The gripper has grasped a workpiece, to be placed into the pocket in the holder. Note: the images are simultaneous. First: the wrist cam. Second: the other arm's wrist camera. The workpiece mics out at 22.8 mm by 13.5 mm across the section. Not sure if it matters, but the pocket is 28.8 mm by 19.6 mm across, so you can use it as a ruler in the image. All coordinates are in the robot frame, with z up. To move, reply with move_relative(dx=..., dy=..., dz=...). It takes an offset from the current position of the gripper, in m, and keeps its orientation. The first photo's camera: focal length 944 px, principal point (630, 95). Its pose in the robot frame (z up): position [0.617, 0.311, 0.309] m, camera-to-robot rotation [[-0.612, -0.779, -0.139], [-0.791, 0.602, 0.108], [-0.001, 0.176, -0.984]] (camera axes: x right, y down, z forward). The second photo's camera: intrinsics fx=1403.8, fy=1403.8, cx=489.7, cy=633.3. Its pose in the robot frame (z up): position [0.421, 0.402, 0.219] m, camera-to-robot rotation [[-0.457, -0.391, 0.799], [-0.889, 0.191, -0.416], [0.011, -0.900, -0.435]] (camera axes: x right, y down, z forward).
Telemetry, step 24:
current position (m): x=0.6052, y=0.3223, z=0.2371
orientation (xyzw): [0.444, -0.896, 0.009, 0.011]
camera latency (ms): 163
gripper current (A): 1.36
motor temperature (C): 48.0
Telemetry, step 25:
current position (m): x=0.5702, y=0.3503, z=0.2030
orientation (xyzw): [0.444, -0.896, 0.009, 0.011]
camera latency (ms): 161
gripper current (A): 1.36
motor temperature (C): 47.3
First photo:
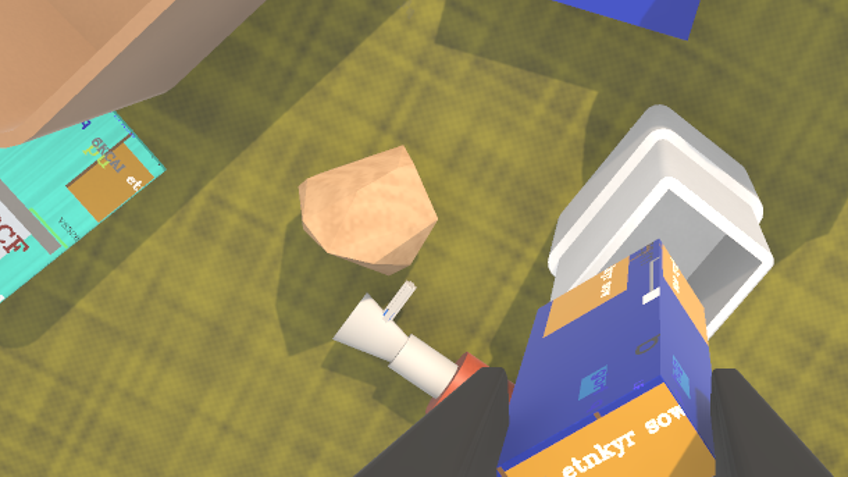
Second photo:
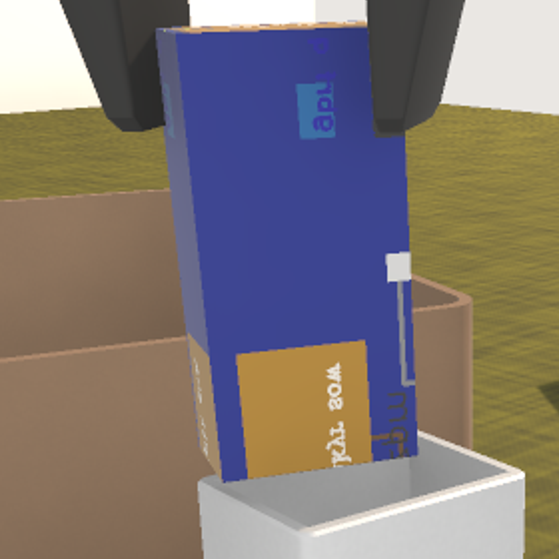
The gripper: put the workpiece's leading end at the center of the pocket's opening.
move_relative(dx=-0.0026, dy=-0.0059, dz=-0.0030)
